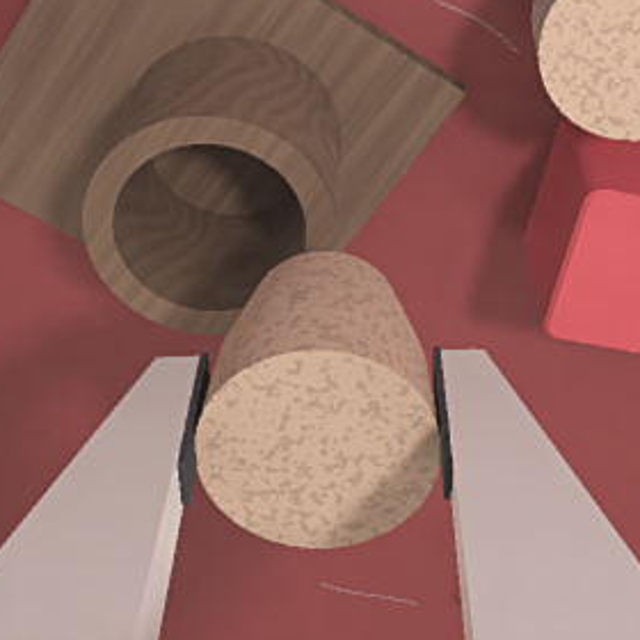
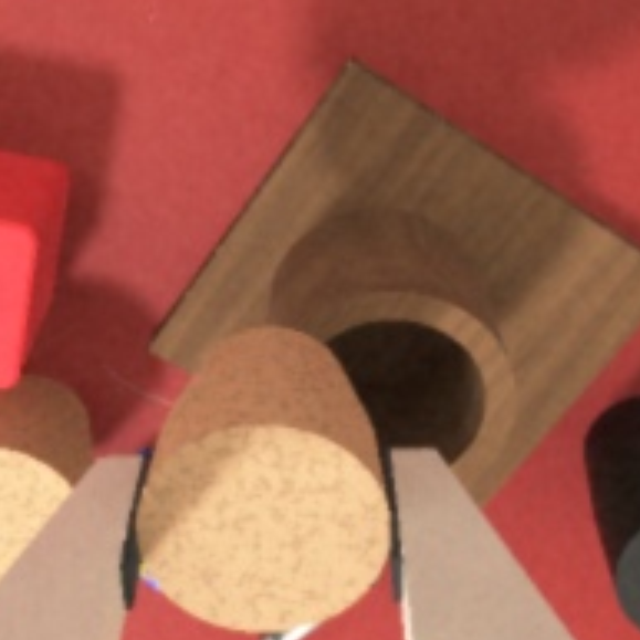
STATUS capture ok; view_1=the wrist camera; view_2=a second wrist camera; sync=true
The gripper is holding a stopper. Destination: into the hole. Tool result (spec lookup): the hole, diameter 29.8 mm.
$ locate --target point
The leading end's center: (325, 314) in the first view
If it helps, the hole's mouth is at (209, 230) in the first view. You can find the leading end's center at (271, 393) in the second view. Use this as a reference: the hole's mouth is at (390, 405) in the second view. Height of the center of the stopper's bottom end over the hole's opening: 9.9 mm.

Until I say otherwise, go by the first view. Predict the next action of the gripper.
Move the stopper 19.1 mm to the left and 5.4 mm nearer to the camera. Then push it straight in.
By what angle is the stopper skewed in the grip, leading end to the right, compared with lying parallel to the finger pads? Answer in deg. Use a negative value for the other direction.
0
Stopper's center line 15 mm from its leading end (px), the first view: (321, 378)
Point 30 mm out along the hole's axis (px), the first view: (179, 352)
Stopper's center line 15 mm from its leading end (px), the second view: (267, 457)
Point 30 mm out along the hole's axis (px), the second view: (406, 532)
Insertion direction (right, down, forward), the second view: [-0.02, -0.35, 0.94]
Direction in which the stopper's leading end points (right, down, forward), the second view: [-0.01, -0.37, 0.93]
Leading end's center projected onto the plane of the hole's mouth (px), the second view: (272, 357)
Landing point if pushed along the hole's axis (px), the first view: (327, 277)
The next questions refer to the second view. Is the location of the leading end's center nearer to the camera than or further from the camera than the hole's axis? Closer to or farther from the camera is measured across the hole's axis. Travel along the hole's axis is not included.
Nearer
